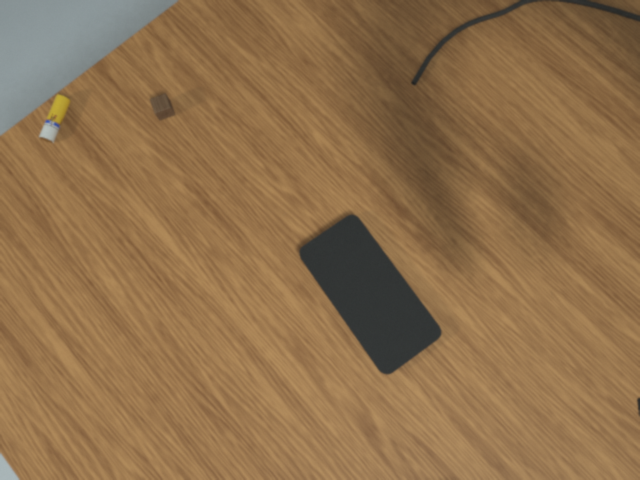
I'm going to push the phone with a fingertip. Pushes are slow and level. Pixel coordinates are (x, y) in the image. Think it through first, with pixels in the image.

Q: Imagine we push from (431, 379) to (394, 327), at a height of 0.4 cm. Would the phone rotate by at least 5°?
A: Center of mass: (368, 292)
The line of the push goes through the center of mass.
That leaves almost no lever to turn it.
Answer: No
